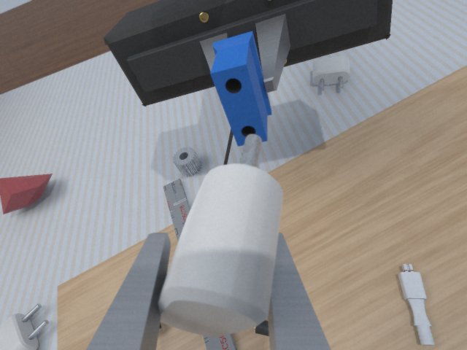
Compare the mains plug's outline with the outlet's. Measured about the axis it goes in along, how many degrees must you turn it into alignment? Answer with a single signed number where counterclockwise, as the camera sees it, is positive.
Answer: +37 degrees

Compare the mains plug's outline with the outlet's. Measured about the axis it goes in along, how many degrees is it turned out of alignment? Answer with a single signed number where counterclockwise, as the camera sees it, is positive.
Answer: -37 degrees

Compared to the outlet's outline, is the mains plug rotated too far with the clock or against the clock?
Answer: with

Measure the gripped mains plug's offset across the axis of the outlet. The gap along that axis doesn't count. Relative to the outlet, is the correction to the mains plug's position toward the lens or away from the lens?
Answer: Toward the lens

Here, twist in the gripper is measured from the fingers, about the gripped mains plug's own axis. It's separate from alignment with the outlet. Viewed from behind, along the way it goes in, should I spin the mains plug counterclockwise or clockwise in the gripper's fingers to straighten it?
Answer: counterclockwise

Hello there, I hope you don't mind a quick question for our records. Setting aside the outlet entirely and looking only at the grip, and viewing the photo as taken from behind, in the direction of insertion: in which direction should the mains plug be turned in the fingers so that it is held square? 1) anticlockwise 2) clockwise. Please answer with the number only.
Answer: 1

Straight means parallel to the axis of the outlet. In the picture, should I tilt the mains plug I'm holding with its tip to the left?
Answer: Yes

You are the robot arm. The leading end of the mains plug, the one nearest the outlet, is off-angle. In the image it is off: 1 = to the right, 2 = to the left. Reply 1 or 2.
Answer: 1

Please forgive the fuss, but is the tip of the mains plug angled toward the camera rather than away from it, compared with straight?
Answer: Yes

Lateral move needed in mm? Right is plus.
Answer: -1.7 mm
